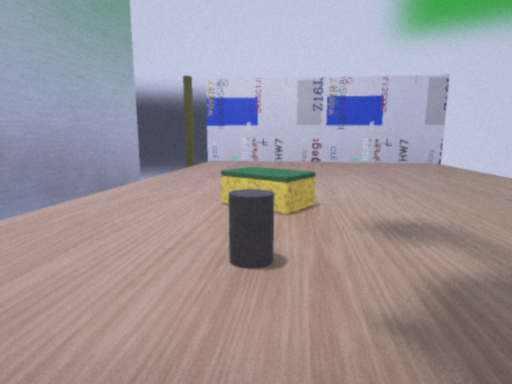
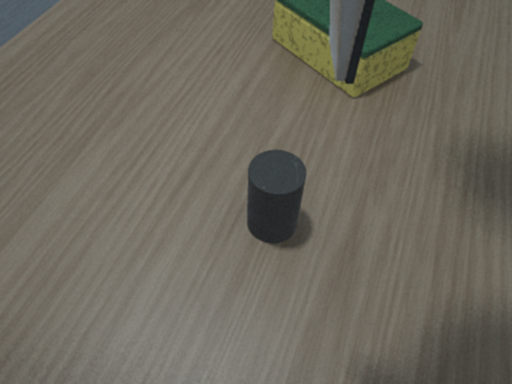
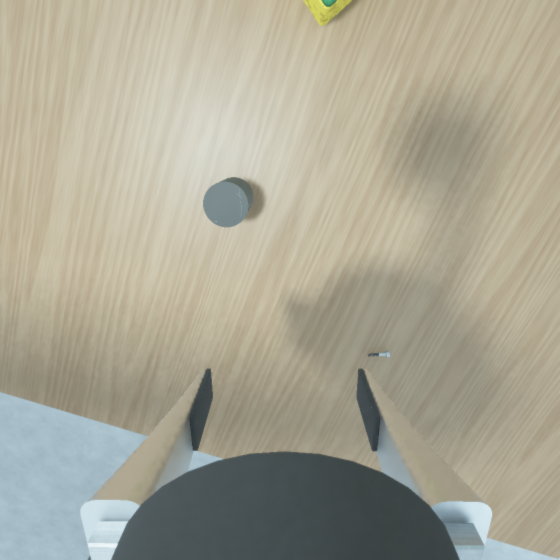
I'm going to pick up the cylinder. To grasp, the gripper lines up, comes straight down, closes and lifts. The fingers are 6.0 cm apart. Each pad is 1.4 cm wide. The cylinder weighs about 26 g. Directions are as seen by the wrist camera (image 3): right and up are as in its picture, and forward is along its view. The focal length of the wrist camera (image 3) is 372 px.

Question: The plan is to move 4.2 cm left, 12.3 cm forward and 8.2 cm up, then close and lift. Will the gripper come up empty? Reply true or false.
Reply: true
